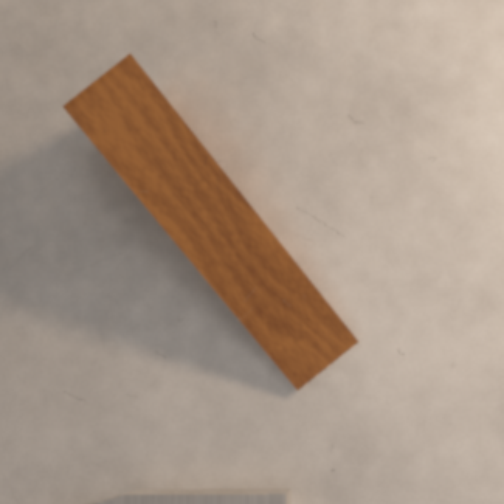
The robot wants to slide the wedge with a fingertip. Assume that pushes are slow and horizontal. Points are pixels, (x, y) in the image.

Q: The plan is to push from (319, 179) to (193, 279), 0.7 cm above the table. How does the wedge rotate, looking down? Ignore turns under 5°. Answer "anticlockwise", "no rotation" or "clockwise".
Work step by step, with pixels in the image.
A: In the image, it goes mostly left.
The center of mass is at (189, 194). Projected to the push's height, it's at (193, 198).
The push's line passes below the center of mass.
Pushing left, below the center of mass, turns it clockwise.
Answer: clockwise
